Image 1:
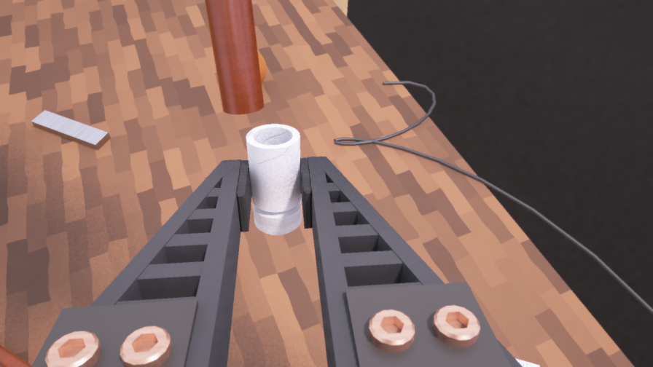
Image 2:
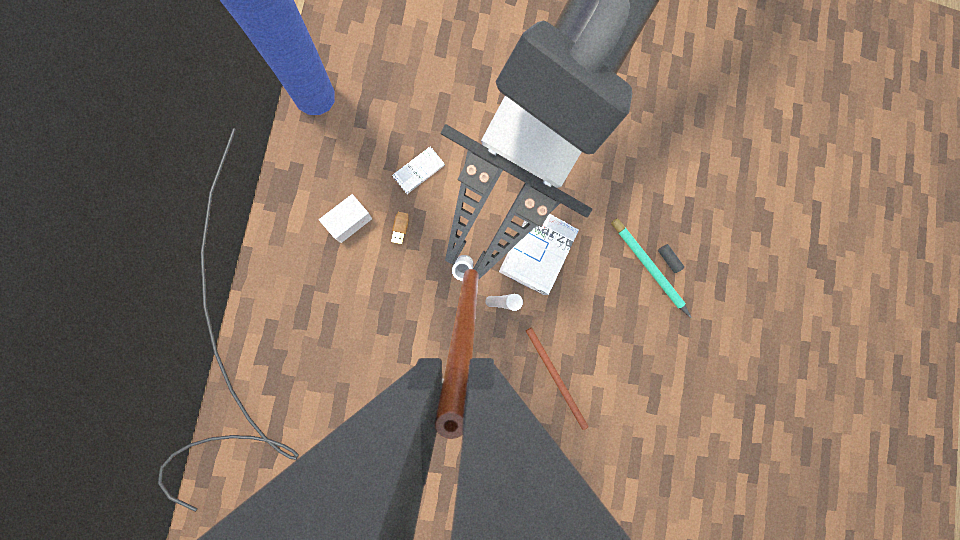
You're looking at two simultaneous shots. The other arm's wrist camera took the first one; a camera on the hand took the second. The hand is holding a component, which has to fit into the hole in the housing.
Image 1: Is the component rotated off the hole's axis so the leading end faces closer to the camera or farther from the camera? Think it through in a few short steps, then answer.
Leading end at [243, 107]
10 mm back along its center line: [236, 56]
If it were straight, that would be at [238, 57]
The difference has a component of 1.5 px farther from the camera
At about 1.66 px/mm, that's 1.5 / 1.66 = 0.9 mm
Its rear end leans asin(0.9 / 10) = 5° that way, so its leading end points closer to the camera
Final answer: Closer
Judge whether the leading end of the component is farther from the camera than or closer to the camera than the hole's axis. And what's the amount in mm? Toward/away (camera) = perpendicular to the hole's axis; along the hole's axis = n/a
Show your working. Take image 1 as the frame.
Leading end at [243, 107], hole at [273, 135]
Gap along the axis ≈ 7.2 mm
Pushed straight in, it lands at [246, 139]
Its miss has a component of 2.0 px closer to the camera
Scale that way ≈ 2.19 px/mm
Offset = 2.0 / 2.19 = 0.9 mm
Final answer: Closer, 0.9 mm
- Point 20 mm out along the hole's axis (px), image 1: [267, 40]
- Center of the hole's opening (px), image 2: [462, 270]
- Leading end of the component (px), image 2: [471, 276]
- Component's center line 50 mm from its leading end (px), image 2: [466, 310]
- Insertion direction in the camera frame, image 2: [0.00, -0.17, 0.99]
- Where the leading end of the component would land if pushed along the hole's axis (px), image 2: [471, 273]
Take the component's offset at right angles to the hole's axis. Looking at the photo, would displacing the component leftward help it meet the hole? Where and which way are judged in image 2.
Yes
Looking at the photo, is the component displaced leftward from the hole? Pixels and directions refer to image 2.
No
